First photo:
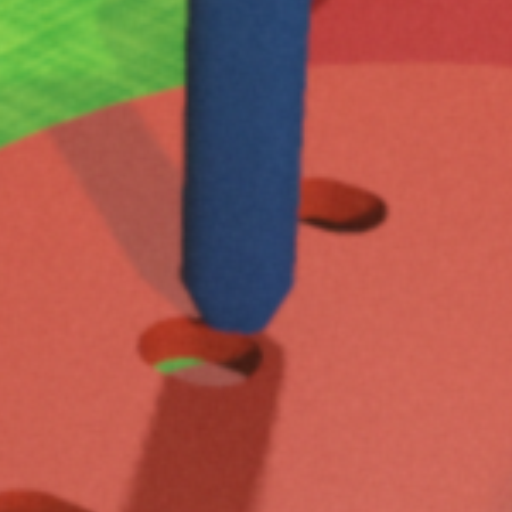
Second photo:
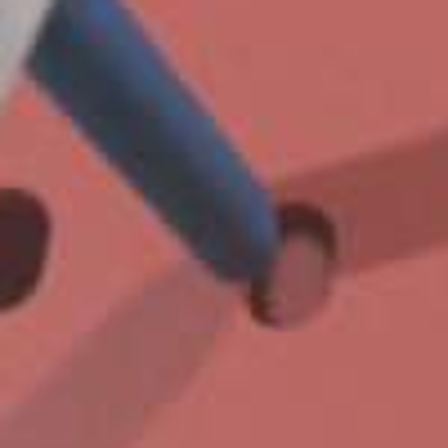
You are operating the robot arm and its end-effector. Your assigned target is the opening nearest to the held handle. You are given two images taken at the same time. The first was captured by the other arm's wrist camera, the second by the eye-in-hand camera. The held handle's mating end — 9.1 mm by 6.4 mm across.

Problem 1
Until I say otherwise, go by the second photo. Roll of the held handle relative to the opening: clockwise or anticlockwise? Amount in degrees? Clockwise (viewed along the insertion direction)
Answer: 21° anticlockwise
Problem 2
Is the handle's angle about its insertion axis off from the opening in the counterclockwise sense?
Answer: Yes.
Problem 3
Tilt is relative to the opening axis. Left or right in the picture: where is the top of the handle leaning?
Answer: Left
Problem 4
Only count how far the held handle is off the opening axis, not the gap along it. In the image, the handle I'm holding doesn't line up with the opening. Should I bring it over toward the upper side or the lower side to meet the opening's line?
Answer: lower
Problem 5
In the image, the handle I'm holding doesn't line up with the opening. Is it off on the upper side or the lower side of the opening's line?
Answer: upper
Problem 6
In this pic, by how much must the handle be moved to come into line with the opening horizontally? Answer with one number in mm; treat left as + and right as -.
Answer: -3 mm
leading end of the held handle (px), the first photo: [235, 318]
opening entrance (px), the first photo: [199, 350]
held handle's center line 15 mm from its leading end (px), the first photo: [242, 158]
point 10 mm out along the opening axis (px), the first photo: [200, 248]
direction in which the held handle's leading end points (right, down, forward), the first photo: [-0.05, 0.85, 0.53]
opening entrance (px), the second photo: [288, 264]
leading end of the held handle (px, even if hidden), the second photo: [246, 240]
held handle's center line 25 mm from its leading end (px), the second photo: [170, 150]
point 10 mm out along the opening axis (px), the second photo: [266, 232]
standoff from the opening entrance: 0.001 m
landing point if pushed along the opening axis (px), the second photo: [249, 245]
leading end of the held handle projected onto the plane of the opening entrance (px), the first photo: [235, 333]
